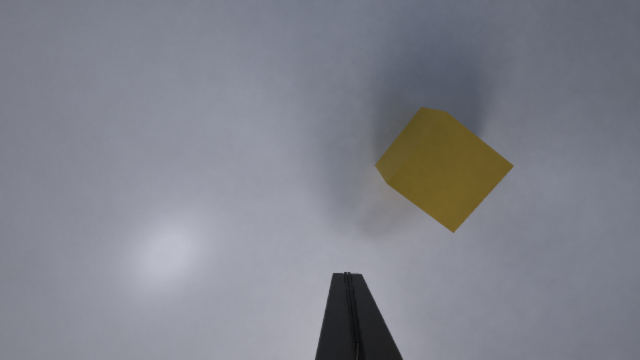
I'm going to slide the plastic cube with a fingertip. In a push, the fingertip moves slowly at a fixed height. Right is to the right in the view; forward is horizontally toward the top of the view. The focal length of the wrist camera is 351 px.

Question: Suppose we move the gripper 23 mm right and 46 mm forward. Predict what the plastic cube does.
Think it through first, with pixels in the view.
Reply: The push goes from (346, 280) to (418, 153).
In the view, it goes mostly up.
The center of mass is at (436, 165). Projected to the push's height, it's at (441, 169).
The push's line passes left of the center of mass.
Pushing up, left of the center of mass, turns it clockwise.
Answer: It slides, and turns clockwise by about 40° (seen from above).

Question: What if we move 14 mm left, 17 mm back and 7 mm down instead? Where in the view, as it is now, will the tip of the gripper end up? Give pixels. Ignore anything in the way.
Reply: (308, 308)

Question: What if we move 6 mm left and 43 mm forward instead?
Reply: (331, 164)
